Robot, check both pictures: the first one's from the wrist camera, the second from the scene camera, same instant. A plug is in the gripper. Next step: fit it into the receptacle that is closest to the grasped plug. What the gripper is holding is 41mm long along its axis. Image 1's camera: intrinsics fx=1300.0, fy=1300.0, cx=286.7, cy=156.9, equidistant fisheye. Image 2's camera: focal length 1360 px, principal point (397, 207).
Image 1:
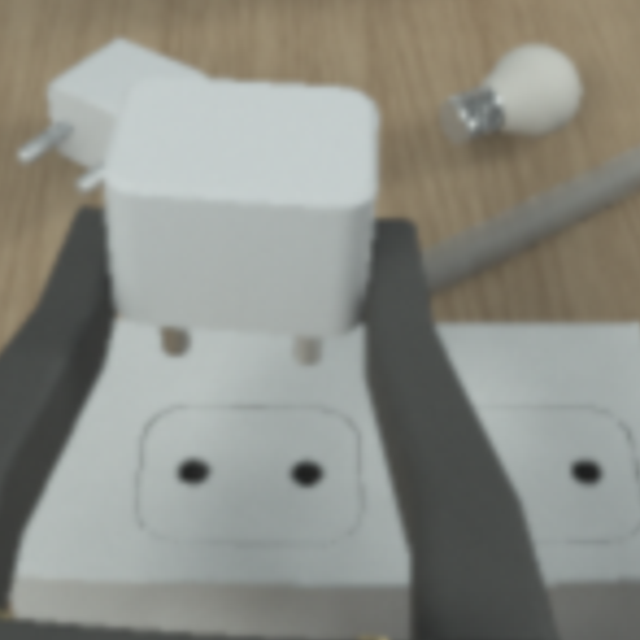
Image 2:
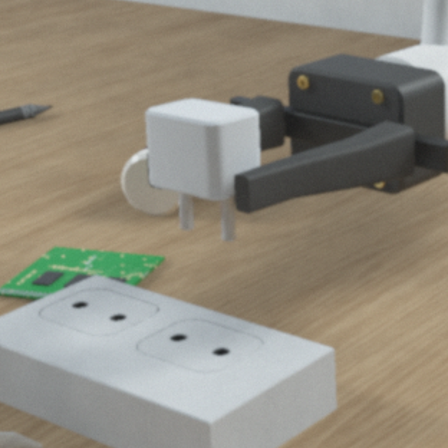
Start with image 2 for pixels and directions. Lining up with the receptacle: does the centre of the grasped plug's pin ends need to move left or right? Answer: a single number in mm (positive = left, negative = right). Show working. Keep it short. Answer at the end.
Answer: Tip at (207, 234), receptacle at (199, 344)
Gap along the axis ≈ 36.5 mm
Pushed straight in, it lands at (215, 337)
Its miss has a component of 15.9 px right
Scale that way ≈ 3.07 px/mm
Offset = 15.9 / 3.07 = 5.2 mm
Answer: 5.2

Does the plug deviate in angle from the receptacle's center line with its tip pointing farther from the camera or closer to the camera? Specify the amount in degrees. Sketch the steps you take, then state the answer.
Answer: If it were straight, the plug would be seen about 69° from end-on
It's seen about 72° from end-on
Its back end leans 72 - 69 = 3° farther from the camera, so its tip points closer to the camera
Answer: closer, 3°

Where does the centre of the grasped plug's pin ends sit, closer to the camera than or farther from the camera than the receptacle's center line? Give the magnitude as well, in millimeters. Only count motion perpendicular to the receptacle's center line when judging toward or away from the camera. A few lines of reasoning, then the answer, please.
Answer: Image 2: tip at (207, 234), receptacle at (199, 344)
Image 1: tip at (241, 352), receptacle at (249, 472)
Let g be the gap along the axis, d the offset away from image 2's camera, and s the offset to the right in image 2
s ≈ 5.2 mm
In image 2 it looks 34.9 mm out along the axis: 0.9 g + 0.43 d = 34.9
In image 1 it looks 17.3 mm out along the axis: 0.62 g - 0.59 d - 0.52 s = 17.3
Solving: g = 36.6 mm, d = 4.6 mm
Answer: farther, 4.6 mm

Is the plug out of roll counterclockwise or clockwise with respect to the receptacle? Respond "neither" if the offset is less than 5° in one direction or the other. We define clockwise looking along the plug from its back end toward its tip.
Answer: neither
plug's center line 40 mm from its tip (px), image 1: (244, 139)
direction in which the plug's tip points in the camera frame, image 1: [-0.03, 0.76, 0.65]
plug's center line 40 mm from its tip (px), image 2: (201, 112)
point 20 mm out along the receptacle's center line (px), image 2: (195, 288)
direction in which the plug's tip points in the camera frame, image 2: [0.01, 0.96, 0.29]
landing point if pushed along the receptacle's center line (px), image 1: (246, 505)

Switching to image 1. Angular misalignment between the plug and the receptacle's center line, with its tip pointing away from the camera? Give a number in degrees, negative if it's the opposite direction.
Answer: 3

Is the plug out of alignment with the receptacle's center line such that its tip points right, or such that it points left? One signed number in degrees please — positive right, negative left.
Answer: -2

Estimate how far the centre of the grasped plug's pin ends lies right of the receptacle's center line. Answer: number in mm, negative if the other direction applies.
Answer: -0.8
